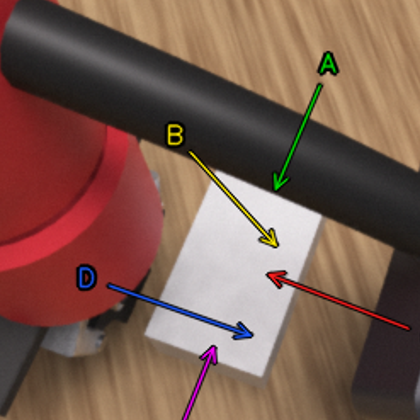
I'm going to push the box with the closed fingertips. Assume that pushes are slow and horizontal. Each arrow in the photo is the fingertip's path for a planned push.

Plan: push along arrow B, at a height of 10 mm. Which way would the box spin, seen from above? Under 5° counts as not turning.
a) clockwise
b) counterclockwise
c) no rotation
a
